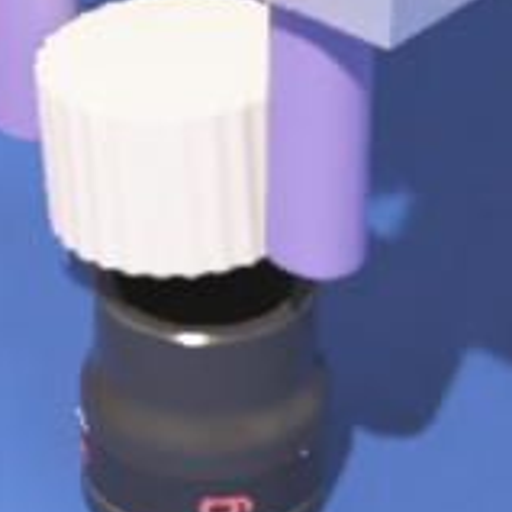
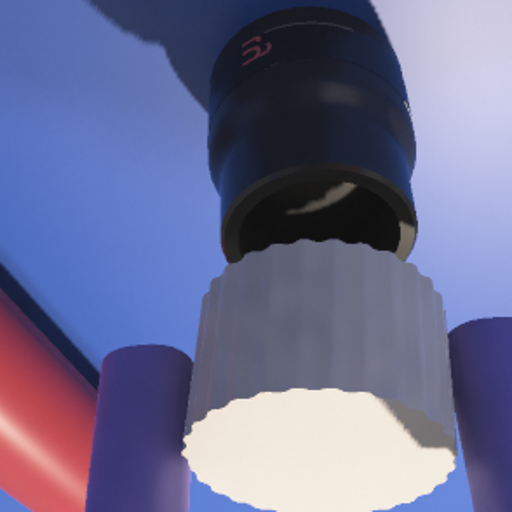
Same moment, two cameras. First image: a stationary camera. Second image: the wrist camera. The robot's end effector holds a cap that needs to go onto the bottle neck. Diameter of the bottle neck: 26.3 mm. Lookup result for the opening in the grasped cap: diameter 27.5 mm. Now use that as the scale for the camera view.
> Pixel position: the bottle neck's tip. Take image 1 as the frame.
[204, 274]
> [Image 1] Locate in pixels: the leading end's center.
[184, 205]
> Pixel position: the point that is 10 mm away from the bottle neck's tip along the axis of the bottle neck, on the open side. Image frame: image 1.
[205, 203]
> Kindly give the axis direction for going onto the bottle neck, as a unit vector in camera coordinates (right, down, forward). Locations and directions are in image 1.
[0.08, 0.84, 0.54]
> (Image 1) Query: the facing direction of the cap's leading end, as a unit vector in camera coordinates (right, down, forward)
[0.14, 0.86, 0.49]
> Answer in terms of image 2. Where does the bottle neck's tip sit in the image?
[319, 240]
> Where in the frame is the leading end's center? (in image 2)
[322, 321]
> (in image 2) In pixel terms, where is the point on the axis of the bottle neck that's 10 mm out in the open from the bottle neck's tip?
[325, 299]
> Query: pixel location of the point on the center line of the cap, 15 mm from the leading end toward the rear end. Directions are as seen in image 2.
[320, 424]
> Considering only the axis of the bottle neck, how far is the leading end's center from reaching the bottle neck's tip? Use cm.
1.10 cm
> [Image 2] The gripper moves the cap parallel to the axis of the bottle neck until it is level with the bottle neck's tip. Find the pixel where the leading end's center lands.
[317, 256]
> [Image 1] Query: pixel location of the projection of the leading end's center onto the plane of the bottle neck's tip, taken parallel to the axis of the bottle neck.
[184, 284]
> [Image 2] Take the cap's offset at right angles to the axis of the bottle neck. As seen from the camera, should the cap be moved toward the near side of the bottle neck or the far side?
near
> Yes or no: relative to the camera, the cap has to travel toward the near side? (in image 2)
Yes
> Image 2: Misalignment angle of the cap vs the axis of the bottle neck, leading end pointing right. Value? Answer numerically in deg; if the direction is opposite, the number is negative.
5.0
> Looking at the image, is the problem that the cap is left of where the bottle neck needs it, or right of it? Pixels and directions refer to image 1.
It's left of it.
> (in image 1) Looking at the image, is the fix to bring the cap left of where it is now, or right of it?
The fix is to bring it right.
